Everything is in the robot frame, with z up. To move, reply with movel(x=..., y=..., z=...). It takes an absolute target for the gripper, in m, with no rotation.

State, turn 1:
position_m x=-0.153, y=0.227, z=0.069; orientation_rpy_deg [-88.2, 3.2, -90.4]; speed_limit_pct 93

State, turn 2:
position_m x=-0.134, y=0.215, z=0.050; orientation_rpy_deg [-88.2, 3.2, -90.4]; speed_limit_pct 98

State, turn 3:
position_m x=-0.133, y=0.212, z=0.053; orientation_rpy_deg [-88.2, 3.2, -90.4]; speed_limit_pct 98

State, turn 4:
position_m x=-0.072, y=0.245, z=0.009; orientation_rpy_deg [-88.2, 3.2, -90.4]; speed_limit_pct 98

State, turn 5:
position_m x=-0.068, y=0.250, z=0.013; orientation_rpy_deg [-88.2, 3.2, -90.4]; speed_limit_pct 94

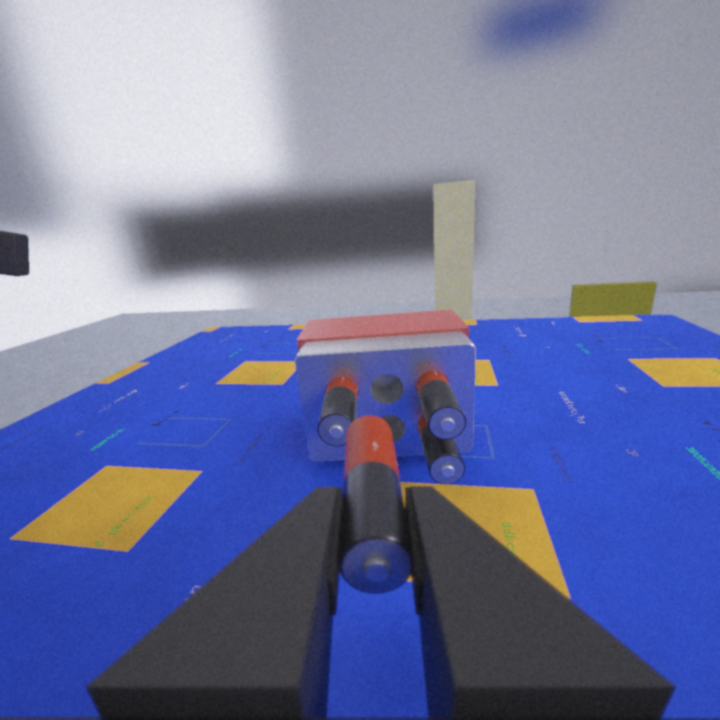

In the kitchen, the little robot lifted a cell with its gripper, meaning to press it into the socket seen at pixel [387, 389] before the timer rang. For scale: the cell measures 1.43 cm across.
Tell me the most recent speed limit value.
94%
